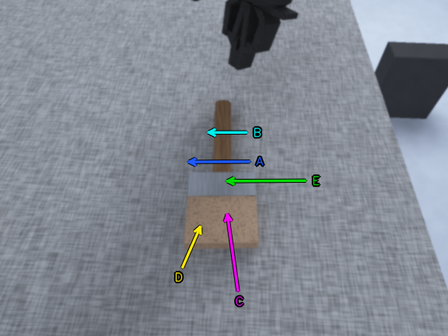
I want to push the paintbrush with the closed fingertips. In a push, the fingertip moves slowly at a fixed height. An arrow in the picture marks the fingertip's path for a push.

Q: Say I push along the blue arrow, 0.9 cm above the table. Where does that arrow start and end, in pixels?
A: From (249, 161) to (189, 161)

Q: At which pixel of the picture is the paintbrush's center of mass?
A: (222, 181)

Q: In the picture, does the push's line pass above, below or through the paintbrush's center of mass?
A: Above it

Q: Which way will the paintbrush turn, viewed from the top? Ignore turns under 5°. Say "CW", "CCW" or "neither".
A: CCW
